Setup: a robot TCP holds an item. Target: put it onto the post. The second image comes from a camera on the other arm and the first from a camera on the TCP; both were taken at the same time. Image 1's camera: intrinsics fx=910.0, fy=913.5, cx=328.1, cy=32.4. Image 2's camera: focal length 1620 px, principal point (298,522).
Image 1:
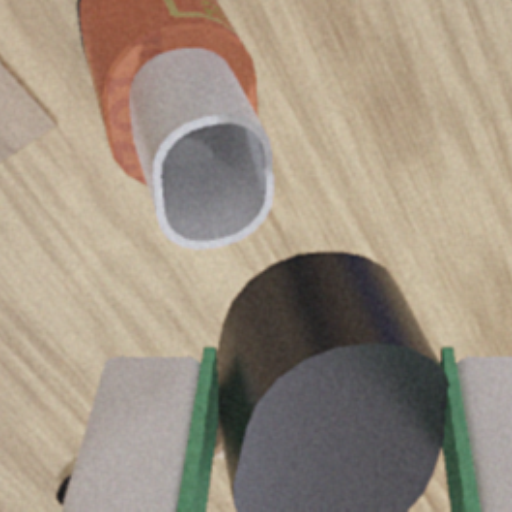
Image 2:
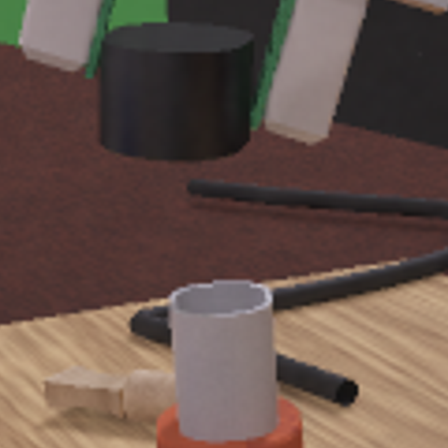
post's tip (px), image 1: (215,183)
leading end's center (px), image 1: (308,346)
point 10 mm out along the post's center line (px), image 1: (234,229)
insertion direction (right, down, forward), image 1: [-0.34, -0.41, 0.85]
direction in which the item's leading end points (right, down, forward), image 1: [-0.26, -0.37, 0.90]
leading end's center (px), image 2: (176,141)
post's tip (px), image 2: (220,298)
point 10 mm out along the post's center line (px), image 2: (216,234)
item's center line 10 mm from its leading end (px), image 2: (177,75)
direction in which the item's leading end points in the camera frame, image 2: [-0.04, 0.90, 0.43]
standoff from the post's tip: 22.7 mm
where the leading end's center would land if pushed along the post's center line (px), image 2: (187,286)
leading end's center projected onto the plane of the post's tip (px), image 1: (255,229)
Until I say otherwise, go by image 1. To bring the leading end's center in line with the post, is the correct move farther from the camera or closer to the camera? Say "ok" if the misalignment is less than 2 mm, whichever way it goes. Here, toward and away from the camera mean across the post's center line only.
closer
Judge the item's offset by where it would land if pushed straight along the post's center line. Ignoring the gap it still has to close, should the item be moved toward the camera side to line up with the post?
Yes
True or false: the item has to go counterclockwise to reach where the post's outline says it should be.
True.
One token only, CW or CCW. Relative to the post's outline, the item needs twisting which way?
CCW
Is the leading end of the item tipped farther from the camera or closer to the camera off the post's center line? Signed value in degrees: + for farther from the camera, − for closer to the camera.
5
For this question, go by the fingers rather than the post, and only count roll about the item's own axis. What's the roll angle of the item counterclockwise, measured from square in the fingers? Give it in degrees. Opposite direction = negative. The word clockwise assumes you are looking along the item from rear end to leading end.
-13
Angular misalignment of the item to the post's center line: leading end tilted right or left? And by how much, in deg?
4° right
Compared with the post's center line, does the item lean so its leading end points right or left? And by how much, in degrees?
4° right
